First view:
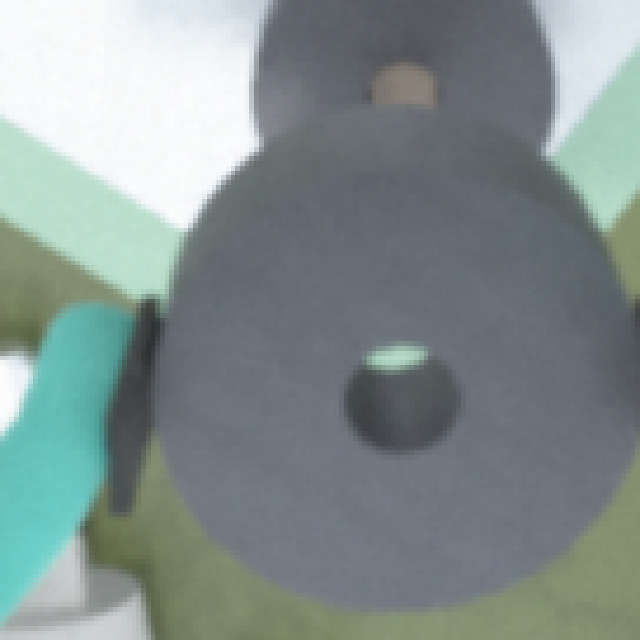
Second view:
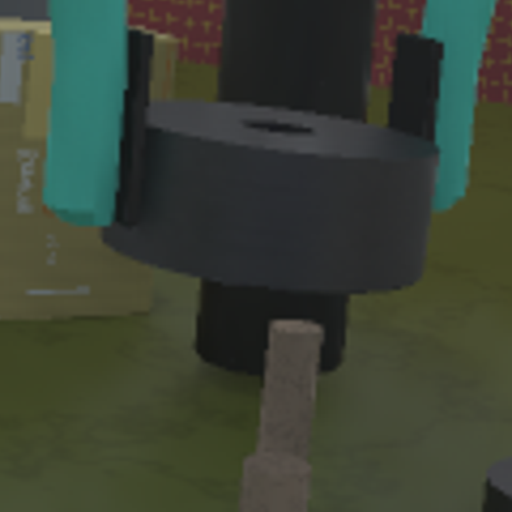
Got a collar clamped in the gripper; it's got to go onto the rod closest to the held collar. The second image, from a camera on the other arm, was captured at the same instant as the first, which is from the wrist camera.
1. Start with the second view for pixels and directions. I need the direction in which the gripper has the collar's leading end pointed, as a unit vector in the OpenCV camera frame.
[-0.14, 0.99, 0.07]
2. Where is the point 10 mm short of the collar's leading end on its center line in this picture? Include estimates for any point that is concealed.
(273, 171)
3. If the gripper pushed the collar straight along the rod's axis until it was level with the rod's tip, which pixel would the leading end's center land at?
(240, 453)
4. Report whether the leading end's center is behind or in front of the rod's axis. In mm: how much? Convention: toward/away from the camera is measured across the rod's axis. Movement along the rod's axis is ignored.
behind, 2.5 mm
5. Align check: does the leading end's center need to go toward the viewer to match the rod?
yes
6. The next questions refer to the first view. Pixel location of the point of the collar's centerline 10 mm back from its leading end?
(398, 371)
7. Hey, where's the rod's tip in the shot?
(413, 255)
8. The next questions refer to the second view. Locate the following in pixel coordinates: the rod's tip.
(277, 464)
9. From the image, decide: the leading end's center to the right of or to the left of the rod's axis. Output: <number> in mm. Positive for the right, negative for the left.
-4.6
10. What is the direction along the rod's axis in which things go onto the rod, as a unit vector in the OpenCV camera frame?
[-0.11, 0.99, 0.09]
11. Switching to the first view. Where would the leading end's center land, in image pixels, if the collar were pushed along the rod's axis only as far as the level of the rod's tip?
(389, 212)
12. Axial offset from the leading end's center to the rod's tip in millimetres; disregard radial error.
24.6 mm
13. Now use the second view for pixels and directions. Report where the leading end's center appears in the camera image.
(262, 253)
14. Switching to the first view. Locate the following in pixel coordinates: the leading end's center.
(393, 318)
